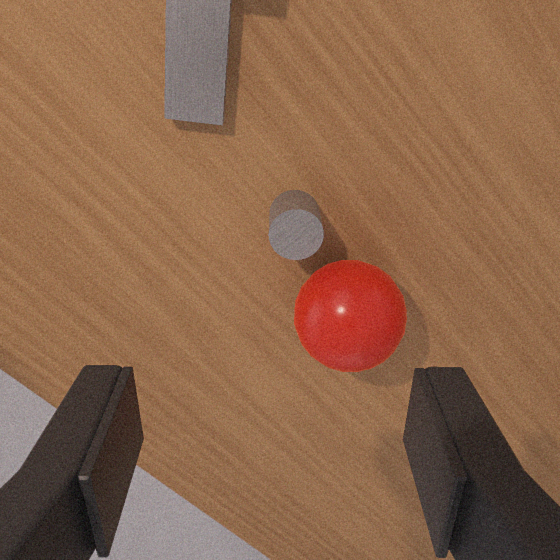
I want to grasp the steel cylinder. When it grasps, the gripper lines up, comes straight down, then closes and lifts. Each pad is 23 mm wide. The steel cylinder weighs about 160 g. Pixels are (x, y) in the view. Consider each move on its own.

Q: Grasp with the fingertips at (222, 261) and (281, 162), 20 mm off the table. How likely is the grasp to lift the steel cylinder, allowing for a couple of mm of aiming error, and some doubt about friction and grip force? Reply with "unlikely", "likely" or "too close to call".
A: unlikely

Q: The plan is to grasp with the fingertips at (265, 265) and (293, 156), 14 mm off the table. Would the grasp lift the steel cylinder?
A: Yes

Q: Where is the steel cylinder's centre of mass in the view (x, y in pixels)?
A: (295, 224)

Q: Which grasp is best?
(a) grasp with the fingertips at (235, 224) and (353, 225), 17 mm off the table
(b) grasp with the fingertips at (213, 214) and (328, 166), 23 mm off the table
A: (a)

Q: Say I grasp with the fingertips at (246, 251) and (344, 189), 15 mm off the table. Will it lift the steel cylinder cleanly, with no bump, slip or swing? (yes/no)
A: yes

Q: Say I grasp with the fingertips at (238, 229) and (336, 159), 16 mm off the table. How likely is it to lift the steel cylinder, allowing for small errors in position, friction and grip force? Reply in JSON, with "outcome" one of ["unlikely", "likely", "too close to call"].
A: {"outcome": "too close to call"}

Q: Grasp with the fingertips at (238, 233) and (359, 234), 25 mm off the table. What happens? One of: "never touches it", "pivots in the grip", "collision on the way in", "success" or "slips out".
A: success

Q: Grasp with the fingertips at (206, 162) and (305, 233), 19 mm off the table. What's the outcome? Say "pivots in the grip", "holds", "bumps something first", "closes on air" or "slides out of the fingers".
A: bumps something first

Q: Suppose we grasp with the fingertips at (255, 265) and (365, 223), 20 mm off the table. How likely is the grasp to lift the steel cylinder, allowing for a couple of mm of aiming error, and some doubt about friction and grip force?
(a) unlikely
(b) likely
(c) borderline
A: b

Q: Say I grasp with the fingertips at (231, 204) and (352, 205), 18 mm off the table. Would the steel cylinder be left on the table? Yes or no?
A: No
